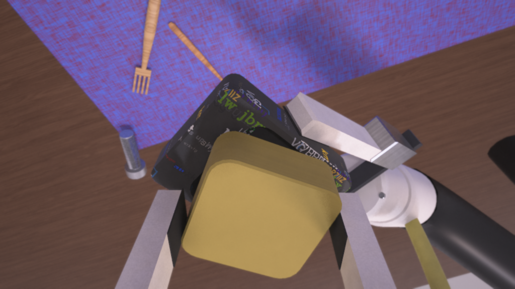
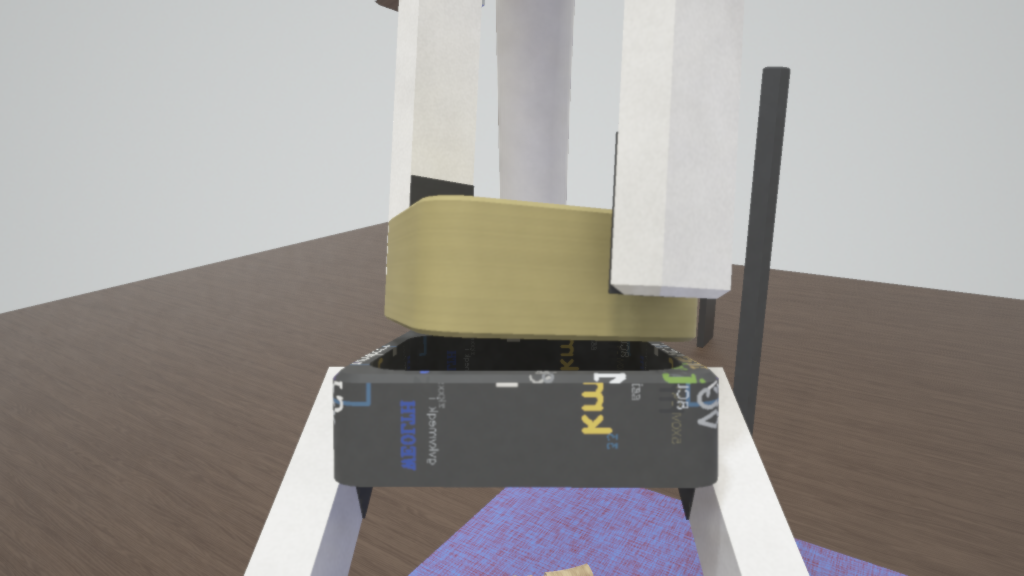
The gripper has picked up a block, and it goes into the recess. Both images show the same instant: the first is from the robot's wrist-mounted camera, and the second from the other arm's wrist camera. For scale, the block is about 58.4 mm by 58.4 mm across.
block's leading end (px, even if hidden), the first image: (258, 191)
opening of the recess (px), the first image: (262, 189)
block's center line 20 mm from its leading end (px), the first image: (258, 220)
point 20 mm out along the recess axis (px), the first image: (262, 218)
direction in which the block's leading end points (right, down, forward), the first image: [0.01, -0.51, 0.86]
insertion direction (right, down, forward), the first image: [0.02, -0.56, 0.83]
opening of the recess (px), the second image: (525, 348)
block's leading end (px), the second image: (525, 328)
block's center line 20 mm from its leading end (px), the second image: (530, 239)
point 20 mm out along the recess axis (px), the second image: (524, 258)
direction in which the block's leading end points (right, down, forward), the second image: [-0.05, 1.00, 0.00]
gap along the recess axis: 4.3 mm
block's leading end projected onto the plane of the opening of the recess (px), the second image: (525, 347)
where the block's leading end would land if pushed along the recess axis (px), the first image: (258, 186)
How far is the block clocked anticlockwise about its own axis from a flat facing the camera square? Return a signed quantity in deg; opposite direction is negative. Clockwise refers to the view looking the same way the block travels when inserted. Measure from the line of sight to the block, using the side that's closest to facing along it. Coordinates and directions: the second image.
20
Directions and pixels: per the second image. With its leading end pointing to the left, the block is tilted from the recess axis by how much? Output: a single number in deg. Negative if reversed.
3
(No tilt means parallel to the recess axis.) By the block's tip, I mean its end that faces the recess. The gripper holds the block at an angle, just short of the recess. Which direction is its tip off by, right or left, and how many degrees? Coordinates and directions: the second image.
Left, 3 degrees
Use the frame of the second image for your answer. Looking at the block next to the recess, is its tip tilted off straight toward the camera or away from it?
Its tip is tilted off toward the camera.
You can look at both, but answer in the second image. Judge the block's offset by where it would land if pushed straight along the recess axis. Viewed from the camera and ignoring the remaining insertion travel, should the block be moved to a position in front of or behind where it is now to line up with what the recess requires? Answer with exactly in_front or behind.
in_front
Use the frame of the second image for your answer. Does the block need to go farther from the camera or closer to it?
Closer to the camera, by 2.9 mm.
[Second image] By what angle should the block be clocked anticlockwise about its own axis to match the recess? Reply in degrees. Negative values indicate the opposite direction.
-20
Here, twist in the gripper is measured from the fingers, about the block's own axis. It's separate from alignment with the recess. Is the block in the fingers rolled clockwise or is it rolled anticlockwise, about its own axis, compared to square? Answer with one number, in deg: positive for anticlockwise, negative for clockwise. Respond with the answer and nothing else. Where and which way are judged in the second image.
-21
